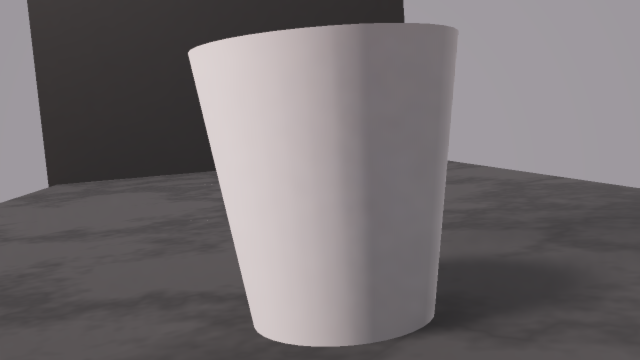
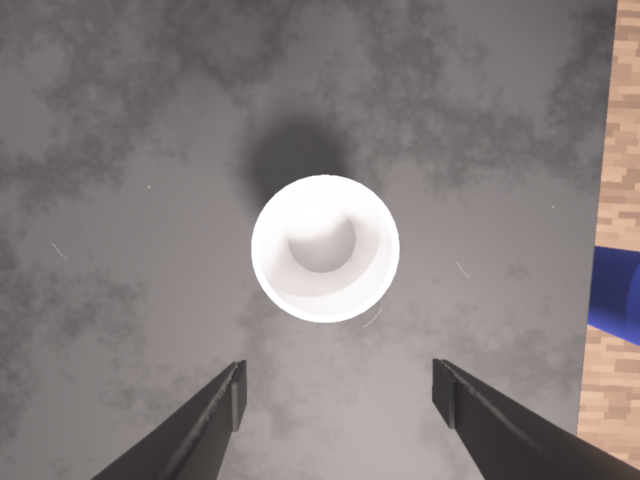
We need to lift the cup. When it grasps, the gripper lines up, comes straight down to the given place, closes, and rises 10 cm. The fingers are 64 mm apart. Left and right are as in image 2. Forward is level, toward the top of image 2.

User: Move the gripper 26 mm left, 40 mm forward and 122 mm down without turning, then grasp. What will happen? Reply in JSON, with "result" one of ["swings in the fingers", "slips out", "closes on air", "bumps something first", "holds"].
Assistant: {"result": "holds"}
